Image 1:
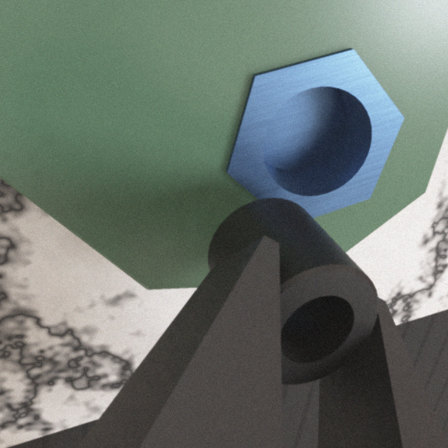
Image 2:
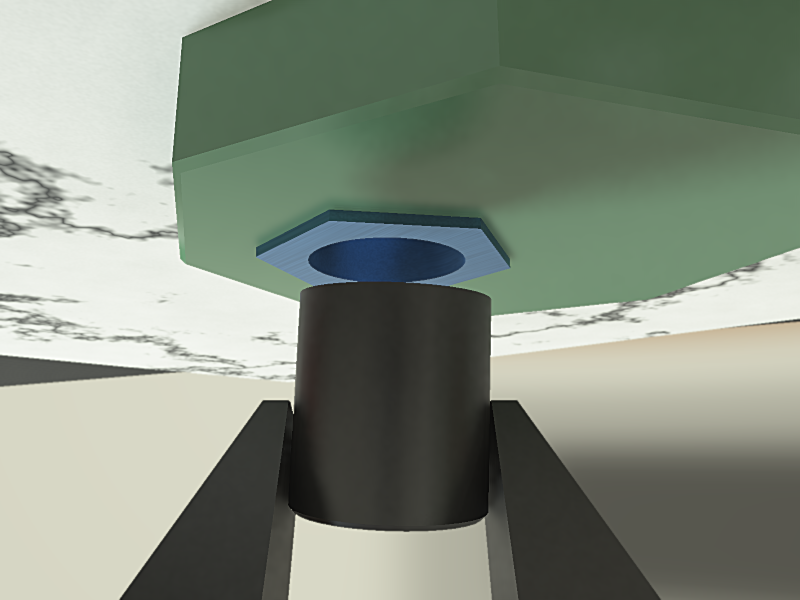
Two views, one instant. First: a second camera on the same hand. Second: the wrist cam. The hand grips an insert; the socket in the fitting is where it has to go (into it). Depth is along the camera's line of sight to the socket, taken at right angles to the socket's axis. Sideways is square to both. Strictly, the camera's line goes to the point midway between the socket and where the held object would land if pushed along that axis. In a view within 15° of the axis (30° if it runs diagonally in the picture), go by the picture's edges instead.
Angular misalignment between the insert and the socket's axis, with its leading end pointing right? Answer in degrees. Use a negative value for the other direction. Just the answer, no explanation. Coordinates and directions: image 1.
-5.4

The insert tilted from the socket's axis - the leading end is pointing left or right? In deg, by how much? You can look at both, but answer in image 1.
left, 5.4°

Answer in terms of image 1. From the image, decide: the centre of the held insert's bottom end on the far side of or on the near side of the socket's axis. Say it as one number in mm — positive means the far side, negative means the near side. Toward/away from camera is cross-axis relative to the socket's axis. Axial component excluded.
+7.6

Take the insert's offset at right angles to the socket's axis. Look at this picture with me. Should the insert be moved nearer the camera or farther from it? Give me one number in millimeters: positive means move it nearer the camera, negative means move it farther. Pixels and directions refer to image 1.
+7.6 mm

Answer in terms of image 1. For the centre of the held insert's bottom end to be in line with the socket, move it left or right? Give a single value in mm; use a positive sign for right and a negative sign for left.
+24.5

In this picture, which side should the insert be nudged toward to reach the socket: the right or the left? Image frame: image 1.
It should be nudged toward the right.
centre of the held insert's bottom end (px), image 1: (264, 249)
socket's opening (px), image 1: (319, 144)
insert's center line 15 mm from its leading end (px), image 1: (289, 287)
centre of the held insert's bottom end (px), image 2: (395, 298)
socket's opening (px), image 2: (386, 262)
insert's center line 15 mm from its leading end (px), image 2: (391, 408)
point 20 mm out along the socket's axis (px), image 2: (386, 373)
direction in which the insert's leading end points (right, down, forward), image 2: [0.04, -0.99, 0.14]
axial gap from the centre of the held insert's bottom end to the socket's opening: 12.7 mm
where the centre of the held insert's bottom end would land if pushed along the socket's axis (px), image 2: (395, 210)
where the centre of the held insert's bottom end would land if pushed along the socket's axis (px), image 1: (251, 221)
